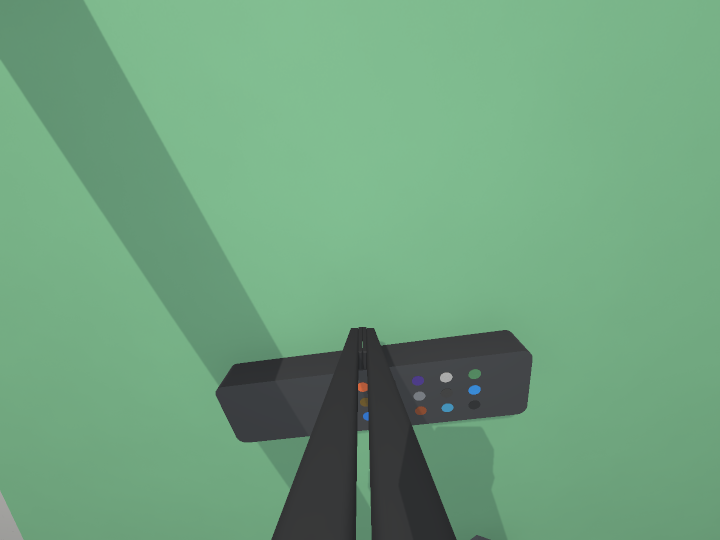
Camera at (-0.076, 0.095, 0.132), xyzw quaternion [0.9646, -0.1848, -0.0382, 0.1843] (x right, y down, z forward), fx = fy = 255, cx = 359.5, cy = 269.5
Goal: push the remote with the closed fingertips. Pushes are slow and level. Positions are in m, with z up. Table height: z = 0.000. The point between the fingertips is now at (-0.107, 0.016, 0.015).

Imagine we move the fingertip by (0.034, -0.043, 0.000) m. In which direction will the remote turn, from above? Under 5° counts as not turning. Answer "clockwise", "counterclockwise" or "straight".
clockwise

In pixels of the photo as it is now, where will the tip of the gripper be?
(443, 373)

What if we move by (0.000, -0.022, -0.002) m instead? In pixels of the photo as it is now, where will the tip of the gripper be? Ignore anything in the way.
(376, 361)

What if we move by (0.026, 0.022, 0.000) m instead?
(393, 284)

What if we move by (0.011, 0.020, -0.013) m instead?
(367, 286)
